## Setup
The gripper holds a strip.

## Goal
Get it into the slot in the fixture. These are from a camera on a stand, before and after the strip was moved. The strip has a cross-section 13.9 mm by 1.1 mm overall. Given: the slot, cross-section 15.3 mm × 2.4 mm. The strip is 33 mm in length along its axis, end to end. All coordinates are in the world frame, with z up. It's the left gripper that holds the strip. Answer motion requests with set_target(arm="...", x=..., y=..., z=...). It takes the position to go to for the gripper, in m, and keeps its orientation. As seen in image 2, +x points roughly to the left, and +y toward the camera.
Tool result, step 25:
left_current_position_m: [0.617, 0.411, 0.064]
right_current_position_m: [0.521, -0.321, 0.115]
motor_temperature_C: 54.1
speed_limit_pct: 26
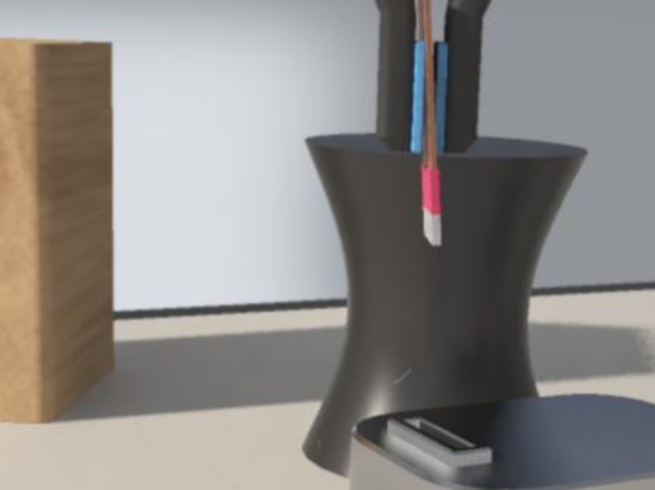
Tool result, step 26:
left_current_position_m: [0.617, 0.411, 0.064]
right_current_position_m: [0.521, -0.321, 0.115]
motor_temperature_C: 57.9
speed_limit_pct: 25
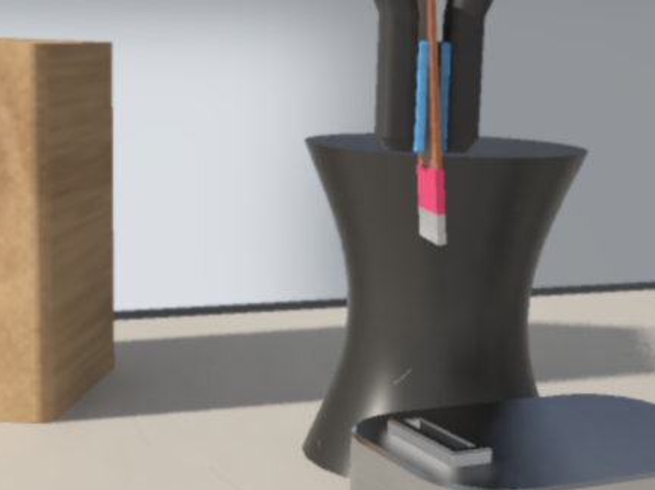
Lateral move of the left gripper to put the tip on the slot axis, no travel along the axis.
set_target(arm="left", x=0.614, y=0.406, z=0.064)
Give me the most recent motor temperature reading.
57.9 C
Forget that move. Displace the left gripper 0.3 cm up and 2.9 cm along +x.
set_target(arm="left", x=0.646, y=0.411, z=0.067)
